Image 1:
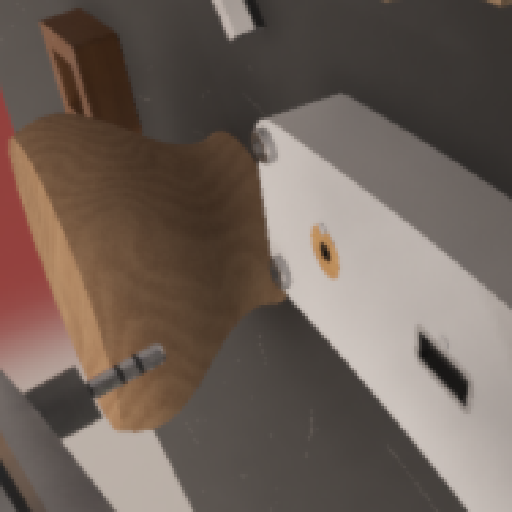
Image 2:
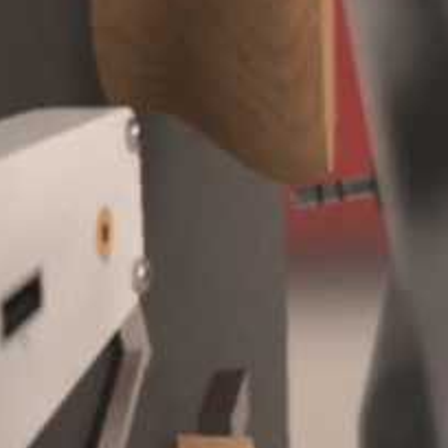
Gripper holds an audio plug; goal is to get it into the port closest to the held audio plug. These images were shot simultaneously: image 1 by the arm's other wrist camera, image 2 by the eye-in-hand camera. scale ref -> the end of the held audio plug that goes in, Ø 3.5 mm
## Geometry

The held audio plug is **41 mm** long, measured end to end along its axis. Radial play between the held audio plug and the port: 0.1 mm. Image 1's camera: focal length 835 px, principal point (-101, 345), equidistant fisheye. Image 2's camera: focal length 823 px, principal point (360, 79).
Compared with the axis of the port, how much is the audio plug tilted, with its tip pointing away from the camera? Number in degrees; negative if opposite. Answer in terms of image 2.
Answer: 4

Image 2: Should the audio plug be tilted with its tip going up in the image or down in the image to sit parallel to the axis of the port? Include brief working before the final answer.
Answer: Tip at (293, 197)
10 mm back along its center line: (351, 188)
If it were straight, that would be at (352, 196)
The difference has a component of 8.5 px up in the image
At about 6.0 px/mm, that's 8.5 / 6.0 = 1.4 mm
Its rear end leans asin(1.4 / 10) = 8° that way, so its tip points down in the image
Answer: up

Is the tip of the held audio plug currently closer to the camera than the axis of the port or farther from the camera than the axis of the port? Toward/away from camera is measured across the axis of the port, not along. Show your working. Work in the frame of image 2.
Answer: Image 2: tip at (293, 197), port at (104, 233)
Image 1: tip at (163, 350), port at (325, 251)
Let g be the gap along the axis, d the offset away from image 2's camera, and s the offset downward in image 2
s ≈ -5.4 mm
In image 2 it looks 30.2 mm out along the axis: 0.96 g + 0.3 d + 0.01 s = 30.2
In image 1 it looks 5.7 mm across the axis (down is positive): -0.78 d - 0.62 s = 5.7
Solving: g = 32.5 mm, d = -3.0 mm
Answer: closer

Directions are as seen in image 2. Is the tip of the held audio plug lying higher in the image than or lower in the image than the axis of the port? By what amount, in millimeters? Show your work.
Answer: Tip at (293, 197), port at (104, 233)
Gap along the axis ≈ 32.5 mm
Pushed straight in, it lands at (100, 201)
Its miss has a component of 32.0 px up in the image
Scale that way ≈ 5.97 px/mm
Offset = 32.0 / 5.97 = 5.4 mm
Answer: higher, 5.4 mm
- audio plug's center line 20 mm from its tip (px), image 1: (57, 408)
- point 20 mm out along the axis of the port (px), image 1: (222, 291)
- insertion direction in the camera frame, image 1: [0.93, -0.34, -0.11]
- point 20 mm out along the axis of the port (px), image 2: (221, 231)
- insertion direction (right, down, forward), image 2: [-1.00, 0.02, 0.00]
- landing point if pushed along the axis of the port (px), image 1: (331, 285)

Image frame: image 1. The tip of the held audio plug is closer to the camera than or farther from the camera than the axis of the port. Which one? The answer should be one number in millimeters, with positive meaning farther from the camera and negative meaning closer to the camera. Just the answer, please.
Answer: 2.4

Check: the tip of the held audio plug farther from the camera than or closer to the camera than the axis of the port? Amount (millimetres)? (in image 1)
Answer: farther, 2.4 mm

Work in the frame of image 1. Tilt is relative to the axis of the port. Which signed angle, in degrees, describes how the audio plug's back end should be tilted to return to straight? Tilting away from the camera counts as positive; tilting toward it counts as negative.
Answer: -4°

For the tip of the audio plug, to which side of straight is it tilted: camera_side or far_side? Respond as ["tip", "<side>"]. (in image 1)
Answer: ["tip", "camera_side"]
